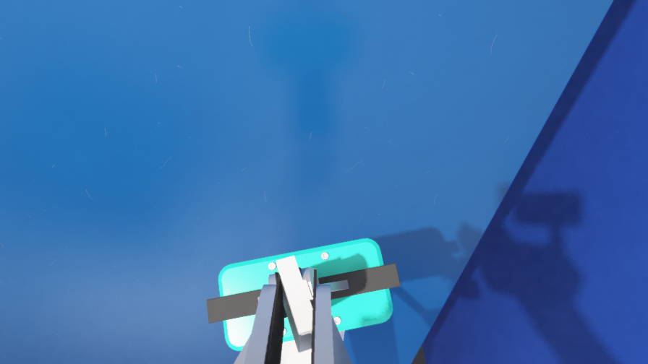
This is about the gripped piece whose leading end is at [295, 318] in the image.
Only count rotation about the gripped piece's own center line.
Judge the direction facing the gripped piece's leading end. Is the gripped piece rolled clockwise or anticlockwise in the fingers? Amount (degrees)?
20 deg clockwise
